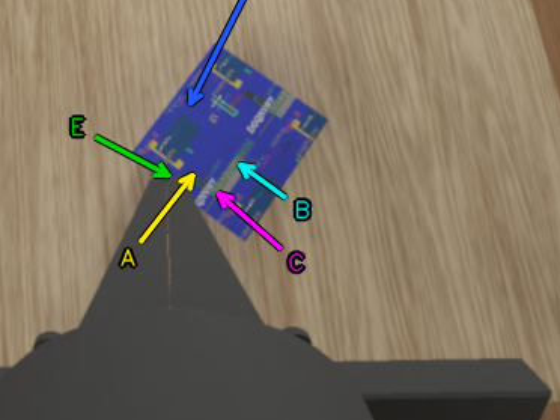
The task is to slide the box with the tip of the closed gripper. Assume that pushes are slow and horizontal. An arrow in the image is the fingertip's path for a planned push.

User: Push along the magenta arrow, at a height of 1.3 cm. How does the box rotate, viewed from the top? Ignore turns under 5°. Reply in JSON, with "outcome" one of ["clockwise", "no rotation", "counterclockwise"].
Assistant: {"outcome": "clockwise"}
